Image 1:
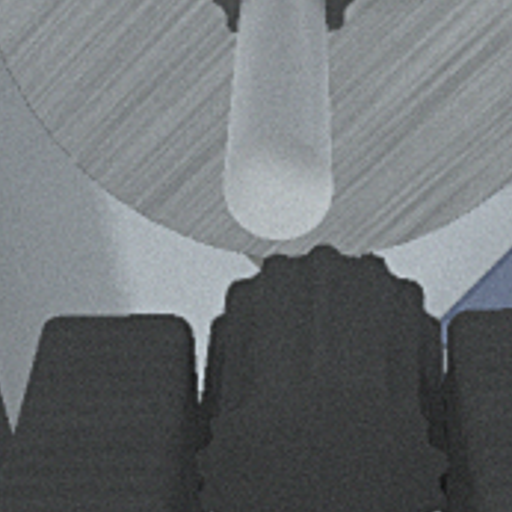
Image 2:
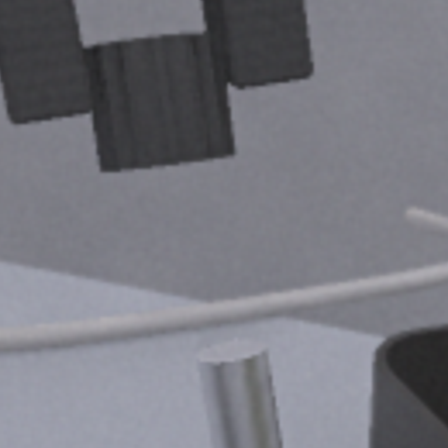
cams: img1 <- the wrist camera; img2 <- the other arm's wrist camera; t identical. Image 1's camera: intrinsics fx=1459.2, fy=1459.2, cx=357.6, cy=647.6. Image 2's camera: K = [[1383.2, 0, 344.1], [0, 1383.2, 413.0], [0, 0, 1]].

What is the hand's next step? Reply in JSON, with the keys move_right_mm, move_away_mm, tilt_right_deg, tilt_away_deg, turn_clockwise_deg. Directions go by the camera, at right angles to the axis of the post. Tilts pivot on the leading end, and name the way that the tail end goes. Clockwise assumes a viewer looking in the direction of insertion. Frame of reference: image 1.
{"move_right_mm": -3.4, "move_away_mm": -1.0, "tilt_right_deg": 2, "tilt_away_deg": -7, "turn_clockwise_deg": 0}
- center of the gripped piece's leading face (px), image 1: (326, 347)
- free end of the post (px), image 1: (277, 188)
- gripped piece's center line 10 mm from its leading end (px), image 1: (322, 445)
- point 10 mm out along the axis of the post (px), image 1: (276, 247)
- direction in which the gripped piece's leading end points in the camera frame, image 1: [0.01, -0.74, 0.68]
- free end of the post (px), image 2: (231, 351)
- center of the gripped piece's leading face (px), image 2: (168, 163)
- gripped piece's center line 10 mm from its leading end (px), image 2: (155, 72)
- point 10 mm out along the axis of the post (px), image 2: (217, 268)
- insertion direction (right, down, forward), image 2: [0.13, 0.93, 0.34]
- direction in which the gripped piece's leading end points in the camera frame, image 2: [0.12, 0.97, 0.22]
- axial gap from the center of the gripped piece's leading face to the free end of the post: 22.5 mm
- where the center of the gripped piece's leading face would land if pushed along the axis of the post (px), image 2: (201, 354)
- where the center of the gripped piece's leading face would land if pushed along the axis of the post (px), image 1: (322, 201)

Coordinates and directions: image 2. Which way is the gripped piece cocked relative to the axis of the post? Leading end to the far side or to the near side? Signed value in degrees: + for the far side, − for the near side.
-7

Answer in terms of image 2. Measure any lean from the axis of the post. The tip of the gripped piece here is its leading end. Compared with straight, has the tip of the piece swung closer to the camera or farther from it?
closer

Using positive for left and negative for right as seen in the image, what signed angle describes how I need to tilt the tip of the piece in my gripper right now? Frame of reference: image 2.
-2°

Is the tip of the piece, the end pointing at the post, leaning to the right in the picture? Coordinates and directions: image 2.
No
